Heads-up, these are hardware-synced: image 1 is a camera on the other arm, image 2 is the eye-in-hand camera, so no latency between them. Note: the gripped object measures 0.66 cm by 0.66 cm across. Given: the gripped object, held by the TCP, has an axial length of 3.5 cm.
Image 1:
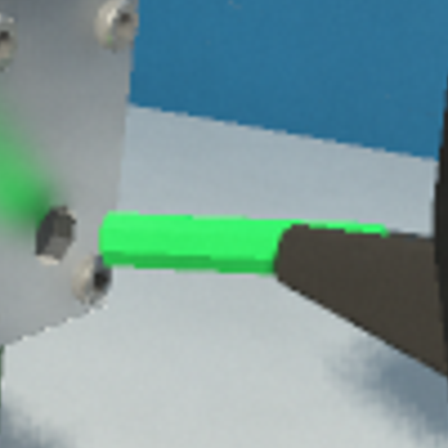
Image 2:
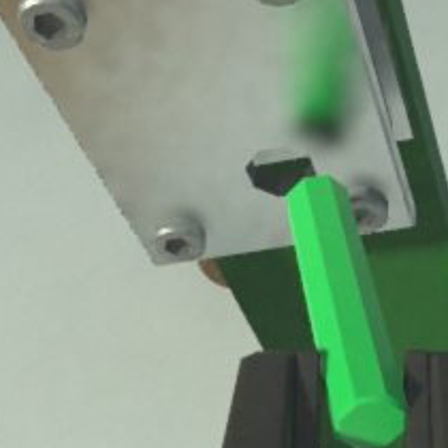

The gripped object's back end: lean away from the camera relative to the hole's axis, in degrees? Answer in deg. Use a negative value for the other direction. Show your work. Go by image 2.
If it were straight, the gripped object would be seen about 48° from end-on
It's seen about 35° from end-on
Its back end leans 48 - 35 = 13° closer to the camera, so its tip points farther from the camera
Final answer: -13
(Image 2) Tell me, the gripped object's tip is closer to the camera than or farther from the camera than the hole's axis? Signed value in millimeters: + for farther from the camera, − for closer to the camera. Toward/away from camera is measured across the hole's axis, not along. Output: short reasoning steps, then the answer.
Image 2: tip at [317, 199], hole at [281, 172]
Image 1: tip at [108, 239], hole at [55, 235]
Let g be the gap along the axis, d the offset away from image 2's camera, and s the offset to the right in image 2
s ≈ 4.1 mm
In image 2 it looks 2.7 mm out along the axis: 0.73 g + 0.69 d - 0.01 s = 2.7
In image 1 it looks -1.8 mm across the axis (down is positive): 0.99 d - 0.11 s = -1.8
Solving: g = 5.0 mm, d = -1.4 mm
Final answer: -1.4
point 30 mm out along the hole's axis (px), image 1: [257, 305]
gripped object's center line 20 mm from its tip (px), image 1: [258, 246]
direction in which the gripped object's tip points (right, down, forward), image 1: [-0.93, -0.04, 0.35]
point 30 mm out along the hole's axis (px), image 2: [270, 394]
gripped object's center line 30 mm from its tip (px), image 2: [362, 384]
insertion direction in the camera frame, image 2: [0.00, -0.85, 0.53]
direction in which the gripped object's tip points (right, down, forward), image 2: [-0.17, -0.69, 0.70]
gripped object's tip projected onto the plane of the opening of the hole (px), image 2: [318, 165]
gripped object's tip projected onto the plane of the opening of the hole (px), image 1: [77, 228]
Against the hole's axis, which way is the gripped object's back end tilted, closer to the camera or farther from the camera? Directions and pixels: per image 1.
farther
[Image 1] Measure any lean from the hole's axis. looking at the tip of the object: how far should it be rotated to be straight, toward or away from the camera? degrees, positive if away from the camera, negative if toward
+7°
